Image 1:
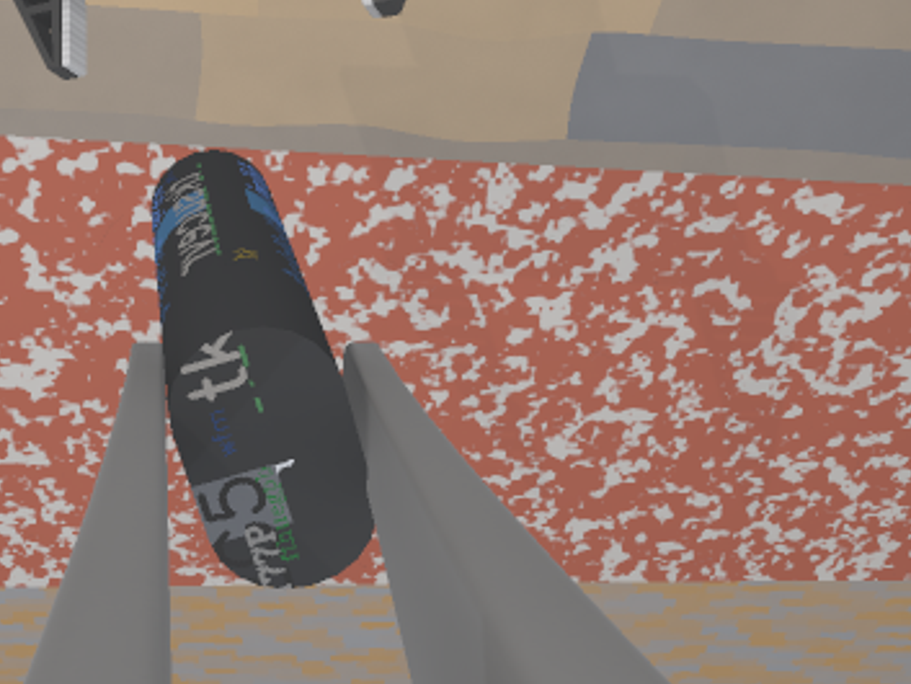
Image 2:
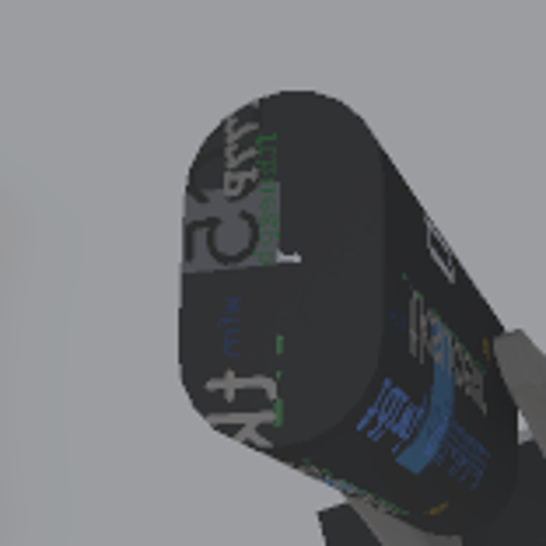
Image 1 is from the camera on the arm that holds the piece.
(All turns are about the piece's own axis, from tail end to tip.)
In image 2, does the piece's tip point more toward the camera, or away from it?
toward
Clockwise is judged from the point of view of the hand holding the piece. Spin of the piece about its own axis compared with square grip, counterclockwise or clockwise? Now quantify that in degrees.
counterclockwise, 17°
